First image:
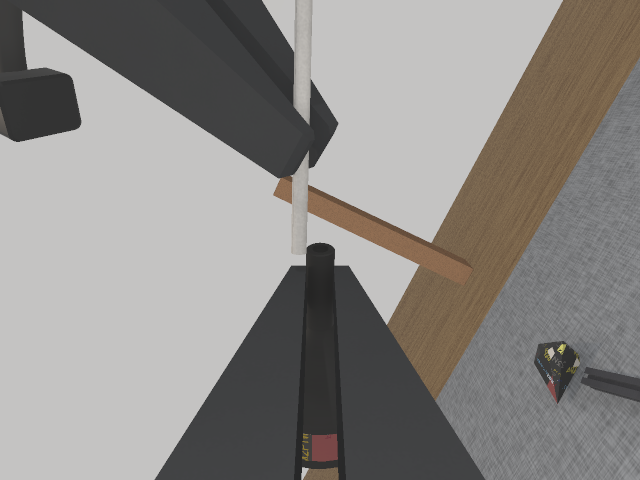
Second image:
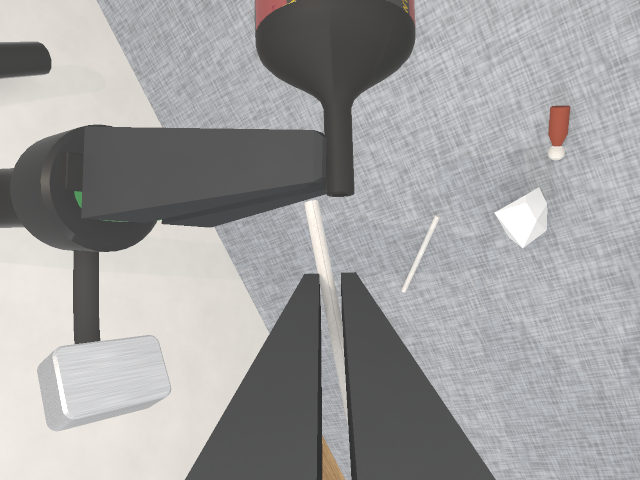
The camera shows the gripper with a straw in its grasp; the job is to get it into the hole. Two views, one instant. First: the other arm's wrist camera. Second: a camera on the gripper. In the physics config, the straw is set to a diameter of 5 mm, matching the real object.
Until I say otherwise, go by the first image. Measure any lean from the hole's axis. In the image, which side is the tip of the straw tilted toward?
Left
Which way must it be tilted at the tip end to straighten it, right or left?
right
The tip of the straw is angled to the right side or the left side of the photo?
It is angled to the left side.
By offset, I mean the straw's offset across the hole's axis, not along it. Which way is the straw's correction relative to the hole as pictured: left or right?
Right
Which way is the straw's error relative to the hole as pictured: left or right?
Left
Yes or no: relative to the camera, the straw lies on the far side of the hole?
No
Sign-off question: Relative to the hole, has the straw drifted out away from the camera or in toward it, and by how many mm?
In toward the camera, 8 mm
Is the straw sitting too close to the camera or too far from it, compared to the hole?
Too close
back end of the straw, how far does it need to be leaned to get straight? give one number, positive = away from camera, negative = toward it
-11°
